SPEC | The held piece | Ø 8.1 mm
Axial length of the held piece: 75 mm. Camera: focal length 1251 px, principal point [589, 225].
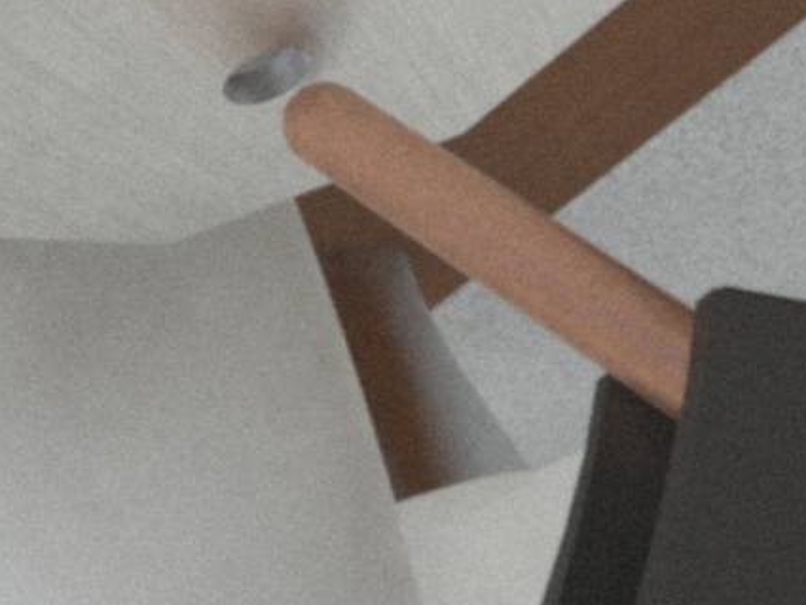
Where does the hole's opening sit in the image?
[267, 77]
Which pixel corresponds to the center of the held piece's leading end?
[297, 105]
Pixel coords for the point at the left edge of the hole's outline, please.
[224, 96]
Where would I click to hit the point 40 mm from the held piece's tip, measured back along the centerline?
[626, 325]
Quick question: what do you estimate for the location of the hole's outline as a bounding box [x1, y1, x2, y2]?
[222, 48, 310, 105]
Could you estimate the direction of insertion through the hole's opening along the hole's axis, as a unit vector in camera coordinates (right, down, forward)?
[-0.48, -0.83, 0.29]
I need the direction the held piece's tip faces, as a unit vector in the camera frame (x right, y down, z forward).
[-0.77, -0.49, 0.42]
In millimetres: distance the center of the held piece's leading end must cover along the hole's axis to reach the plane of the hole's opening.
2 mm
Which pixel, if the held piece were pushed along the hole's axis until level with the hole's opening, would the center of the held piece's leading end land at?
[291, 92]
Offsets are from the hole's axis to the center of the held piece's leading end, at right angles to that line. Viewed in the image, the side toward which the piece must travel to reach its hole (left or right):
Left
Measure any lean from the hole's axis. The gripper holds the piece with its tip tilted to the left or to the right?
The tip is tilted to the left.
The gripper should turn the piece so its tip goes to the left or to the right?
So the tip goes to the right.
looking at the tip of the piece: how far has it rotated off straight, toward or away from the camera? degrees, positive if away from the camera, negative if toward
+15°
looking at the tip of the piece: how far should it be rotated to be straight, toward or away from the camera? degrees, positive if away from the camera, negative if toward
-15°
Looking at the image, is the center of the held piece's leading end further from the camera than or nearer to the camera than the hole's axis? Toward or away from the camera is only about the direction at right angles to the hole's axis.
further
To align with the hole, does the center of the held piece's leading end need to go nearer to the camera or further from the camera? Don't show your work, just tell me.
nearer
